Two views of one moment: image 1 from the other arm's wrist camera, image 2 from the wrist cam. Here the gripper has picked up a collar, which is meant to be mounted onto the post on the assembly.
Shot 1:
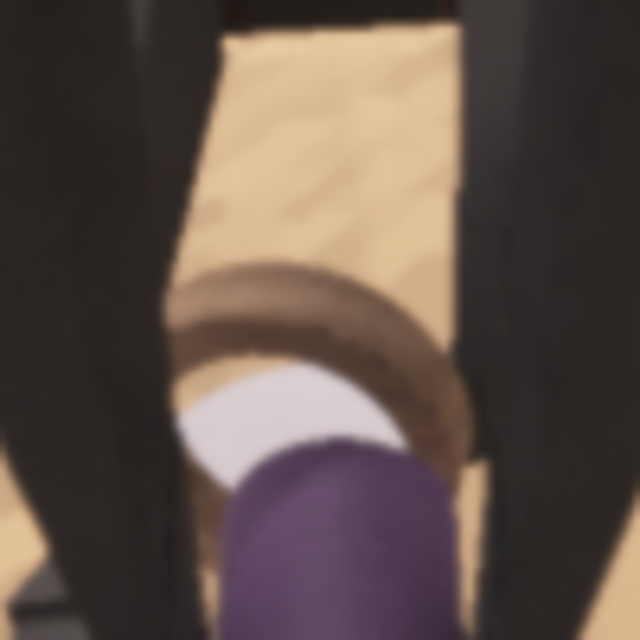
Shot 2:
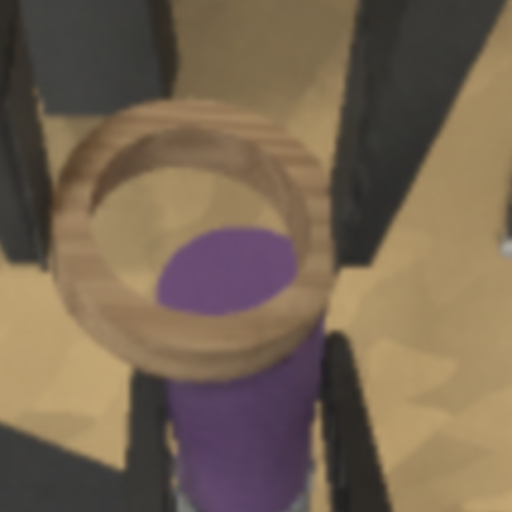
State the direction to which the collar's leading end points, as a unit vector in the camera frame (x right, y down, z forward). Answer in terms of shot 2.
[-0.14, 0.46, 0.88]
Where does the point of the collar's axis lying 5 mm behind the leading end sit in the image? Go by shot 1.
(292, 438)
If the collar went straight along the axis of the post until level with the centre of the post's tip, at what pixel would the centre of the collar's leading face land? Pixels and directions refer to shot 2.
(194, 296)
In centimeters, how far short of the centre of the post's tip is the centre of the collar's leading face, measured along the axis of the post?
1.0 cm
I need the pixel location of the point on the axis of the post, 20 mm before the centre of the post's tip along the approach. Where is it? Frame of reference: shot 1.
(343, 400)
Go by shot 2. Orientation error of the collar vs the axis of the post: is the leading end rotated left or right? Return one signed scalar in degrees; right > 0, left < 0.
-10.9
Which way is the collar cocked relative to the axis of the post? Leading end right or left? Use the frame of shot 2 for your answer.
left
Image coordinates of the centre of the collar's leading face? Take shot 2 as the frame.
(191, 255)
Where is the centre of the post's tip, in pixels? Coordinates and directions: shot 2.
(240, 297)
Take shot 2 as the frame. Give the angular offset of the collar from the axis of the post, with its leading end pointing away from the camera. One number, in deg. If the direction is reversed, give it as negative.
1.1
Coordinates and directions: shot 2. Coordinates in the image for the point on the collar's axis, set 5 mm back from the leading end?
(197, 233)
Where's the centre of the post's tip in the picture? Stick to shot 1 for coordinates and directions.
(341, 533)
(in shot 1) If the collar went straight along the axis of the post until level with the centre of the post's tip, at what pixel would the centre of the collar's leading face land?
(278, 539)
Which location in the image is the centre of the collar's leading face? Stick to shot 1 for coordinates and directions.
(281, 471)
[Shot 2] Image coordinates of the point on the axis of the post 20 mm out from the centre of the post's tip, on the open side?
(239, 209)
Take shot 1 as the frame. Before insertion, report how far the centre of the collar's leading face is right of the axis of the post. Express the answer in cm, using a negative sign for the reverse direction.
-0.6
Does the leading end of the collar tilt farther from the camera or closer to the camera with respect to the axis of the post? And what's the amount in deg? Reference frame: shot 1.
farther, 1.9°
